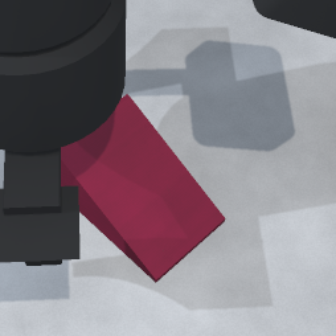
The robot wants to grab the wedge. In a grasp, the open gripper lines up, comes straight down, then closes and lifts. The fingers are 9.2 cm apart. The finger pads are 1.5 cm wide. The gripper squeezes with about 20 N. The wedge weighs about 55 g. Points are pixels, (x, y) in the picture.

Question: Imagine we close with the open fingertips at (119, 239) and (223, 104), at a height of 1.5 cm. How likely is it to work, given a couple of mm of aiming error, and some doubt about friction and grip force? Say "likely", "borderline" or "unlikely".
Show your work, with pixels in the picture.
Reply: Way in: clear.
The fingers overlap it by 0.7 cm from their tips.
Width at the pads: 4.5 cm
Once gripped, the pads press on it head-on.
Weight: about 55 g
Center of mass: (126, 180), 1.4 cm horizontally from the middle of where it's gripped
The pads can hold that.
Answer: likely
